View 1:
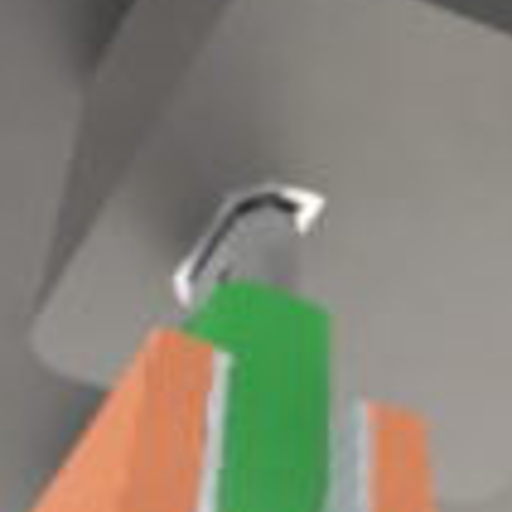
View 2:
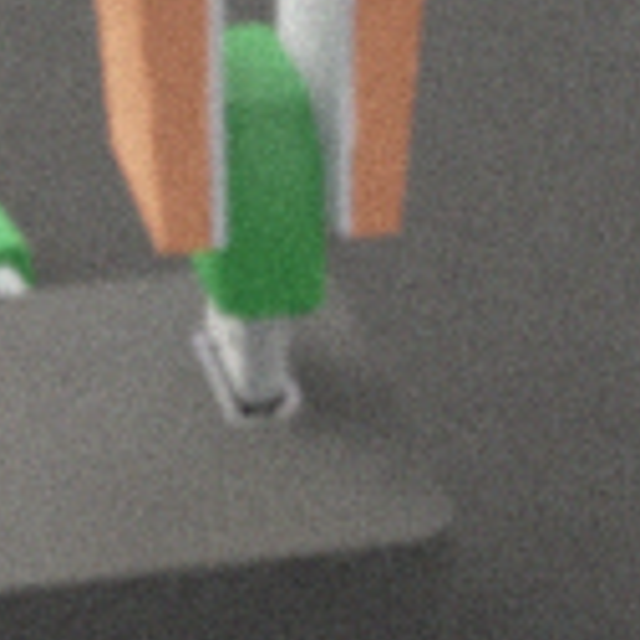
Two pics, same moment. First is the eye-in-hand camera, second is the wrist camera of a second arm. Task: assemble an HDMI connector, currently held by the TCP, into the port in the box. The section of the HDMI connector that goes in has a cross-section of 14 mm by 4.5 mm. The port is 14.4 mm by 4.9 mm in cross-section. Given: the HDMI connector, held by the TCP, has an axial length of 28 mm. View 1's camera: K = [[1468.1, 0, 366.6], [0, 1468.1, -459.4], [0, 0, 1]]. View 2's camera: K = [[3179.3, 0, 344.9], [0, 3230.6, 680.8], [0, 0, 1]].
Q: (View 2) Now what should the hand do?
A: It's lined up and straight, so push it straight in.

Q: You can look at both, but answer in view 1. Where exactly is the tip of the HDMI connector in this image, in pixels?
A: (237, 263)

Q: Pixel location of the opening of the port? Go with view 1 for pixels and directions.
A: (239, 250)

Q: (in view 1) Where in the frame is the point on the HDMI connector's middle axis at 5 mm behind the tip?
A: (231, 319)

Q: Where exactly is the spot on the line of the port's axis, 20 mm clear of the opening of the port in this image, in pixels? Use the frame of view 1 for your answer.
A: (217, 500)

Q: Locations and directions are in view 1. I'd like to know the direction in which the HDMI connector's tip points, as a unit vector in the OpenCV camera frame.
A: [0.00, -0.42, 0.91]

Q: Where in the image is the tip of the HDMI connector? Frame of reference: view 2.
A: (250, 363)

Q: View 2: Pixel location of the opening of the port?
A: (249, 375)

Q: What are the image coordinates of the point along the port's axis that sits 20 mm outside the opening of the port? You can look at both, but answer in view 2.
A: (249, 163)

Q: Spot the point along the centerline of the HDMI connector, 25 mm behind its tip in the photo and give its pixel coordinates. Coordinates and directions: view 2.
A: (249, 94)

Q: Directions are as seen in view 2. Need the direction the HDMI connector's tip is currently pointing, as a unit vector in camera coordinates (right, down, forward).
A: [-0.02, 0.83, 0.56]

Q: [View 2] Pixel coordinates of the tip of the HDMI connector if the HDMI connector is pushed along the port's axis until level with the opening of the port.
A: (250, 374)

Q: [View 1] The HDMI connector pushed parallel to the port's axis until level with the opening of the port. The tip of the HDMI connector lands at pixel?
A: (238, 251)
